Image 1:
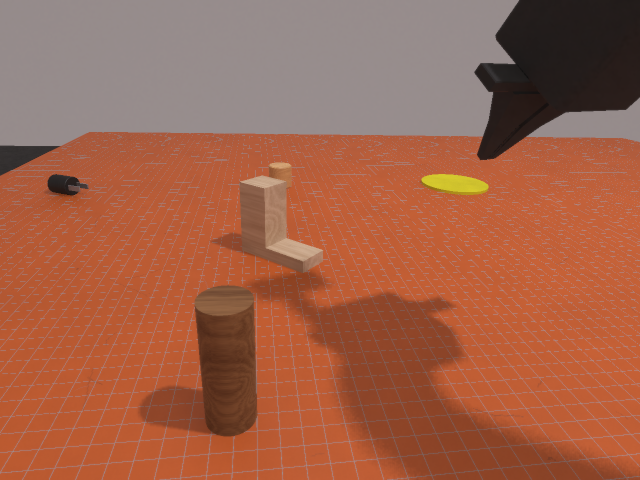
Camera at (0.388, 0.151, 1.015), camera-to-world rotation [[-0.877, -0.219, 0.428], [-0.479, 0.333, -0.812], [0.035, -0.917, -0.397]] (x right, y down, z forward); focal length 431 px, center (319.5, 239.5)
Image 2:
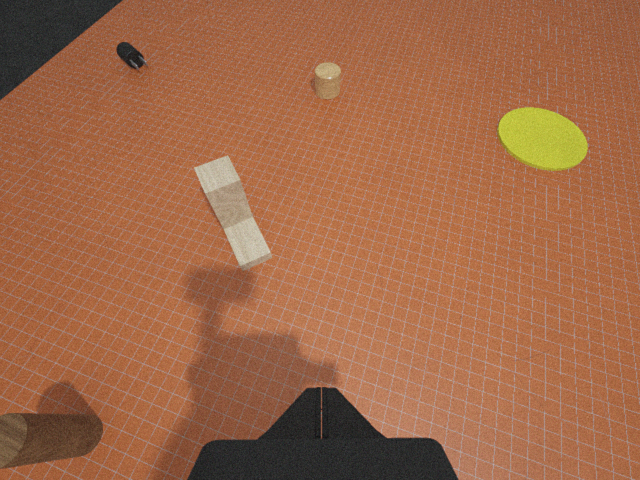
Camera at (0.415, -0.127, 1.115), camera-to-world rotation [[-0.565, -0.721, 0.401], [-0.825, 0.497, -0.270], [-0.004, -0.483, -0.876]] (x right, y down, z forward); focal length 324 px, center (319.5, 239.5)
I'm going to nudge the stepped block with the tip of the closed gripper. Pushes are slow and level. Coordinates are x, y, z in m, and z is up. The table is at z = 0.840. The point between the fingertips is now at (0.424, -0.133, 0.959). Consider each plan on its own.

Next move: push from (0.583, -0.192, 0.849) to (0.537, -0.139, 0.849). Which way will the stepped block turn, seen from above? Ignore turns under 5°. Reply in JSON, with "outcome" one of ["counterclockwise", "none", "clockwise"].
{"outcome": "clockwise"}

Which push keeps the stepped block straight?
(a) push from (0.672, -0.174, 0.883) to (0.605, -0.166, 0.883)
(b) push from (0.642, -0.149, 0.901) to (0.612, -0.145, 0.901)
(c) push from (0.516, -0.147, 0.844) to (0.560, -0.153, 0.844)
(c)

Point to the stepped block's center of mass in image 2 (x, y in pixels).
(231, 207)
